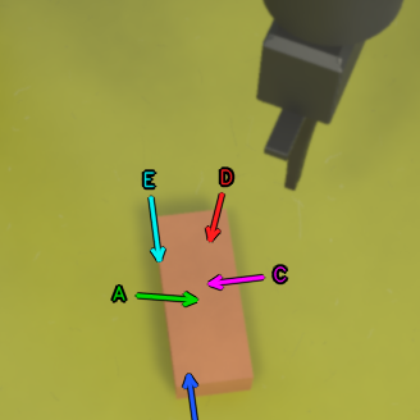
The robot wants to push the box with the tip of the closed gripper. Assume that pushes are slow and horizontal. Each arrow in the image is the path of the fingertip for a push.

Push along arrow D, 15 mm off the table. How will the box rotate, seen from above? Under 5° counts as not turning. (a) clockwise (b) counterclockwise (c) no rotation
c
